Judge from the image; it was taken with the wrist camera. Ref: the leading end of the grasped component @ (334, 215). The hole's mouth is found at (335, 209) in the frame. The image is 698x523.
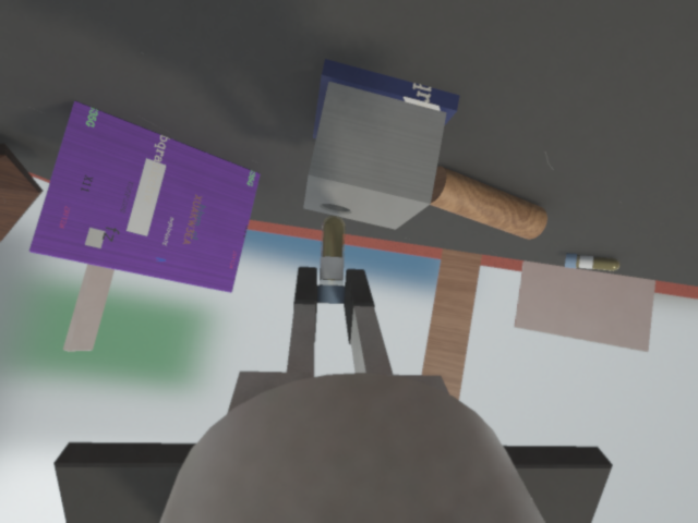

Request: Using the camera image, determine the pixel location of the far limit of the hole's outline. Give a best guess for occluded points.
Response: (334, 212)

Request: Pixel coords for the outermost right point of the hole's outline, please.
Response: (349, 212)

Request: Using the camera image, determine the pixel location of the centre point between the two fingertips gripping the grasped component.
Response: (330, 286)

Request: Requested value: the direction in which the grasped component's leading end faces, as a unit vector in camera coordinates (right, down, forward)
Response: [0.04, -0.99, 0.10]

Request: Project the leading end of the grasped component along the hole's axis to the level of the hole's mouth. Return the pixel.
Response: (336, 206)

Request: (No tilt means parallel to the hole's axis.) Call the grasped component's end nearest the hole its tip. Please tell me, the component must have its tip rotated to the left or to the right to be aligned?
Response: To the right.

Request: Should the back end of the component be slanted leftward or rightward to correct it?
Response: It should be slanted leftward.

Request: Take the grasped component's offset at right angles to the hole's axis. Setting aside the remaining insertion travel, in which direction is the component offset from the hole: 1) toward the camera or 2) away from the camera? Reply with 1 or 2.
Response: 1
